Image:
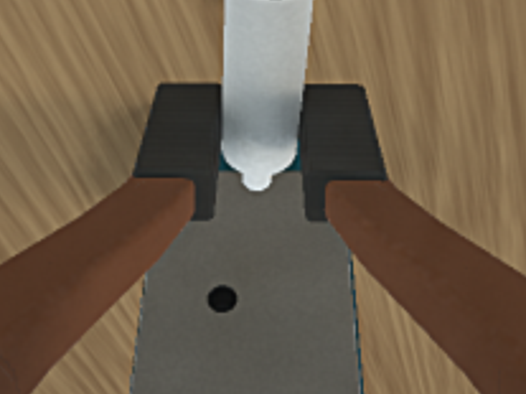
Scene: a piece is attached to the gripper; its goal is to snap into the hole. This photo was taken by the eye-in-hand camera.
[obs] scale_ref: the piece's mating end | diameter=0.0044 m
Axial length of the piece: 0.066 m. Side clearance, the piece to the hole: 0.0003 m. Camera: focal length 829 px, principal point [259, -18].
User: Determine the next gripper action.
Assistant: Swing the piece's tail end 2 degrees to the left, pivoting on its tip. Move the piece 6 mm to the left and 2 mm nearer to the camera. Then guide it straight in.
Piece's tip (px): [256, 179]
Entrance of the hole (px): [222, 298]
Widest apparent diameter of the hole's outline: 29 px
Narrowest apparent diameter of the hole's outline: 27 px
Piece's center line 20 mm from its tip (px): [262, 87]
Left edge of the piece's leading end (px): [242, 179]
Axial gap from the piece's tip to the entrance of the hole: 29 mm
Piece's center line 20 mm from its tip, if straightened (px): [257, 86]
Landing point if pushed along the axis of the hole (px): [255, 284]
